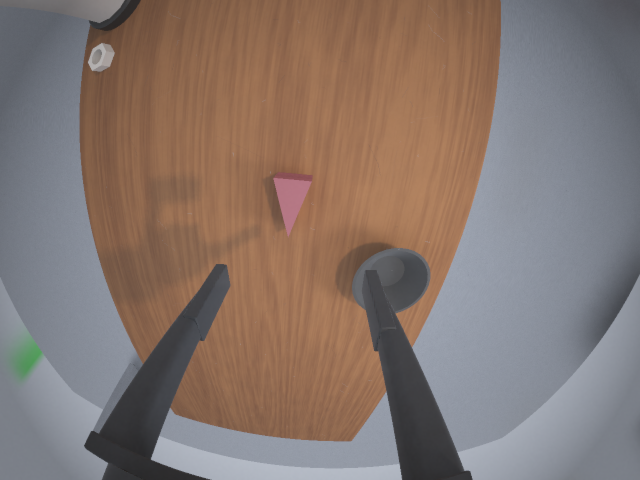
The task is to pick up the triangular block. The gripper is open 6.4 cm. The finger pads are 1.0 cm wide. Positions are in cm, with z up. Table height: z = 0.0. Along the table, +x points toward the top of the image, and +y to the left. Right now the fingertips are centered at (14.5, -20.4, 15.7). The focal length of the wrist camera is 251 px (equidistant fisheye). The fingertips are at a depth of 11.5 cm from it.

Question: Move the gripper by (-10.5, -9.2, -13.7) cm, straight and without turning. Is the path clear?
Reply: No

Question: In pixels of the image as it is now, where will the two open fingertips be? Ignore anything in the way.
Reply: (362, 285) and (413, 285)
